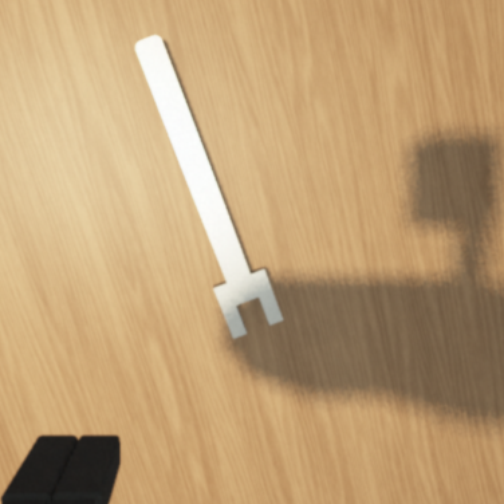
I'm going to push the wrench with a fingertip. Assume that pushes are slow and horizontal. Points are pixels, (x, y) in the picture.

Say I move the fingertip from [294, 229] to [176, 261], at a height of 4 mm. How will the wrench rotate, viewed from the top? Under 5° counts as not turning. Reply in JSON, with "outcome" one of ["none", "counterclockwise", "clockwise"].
{"outcome": "clockwise"}
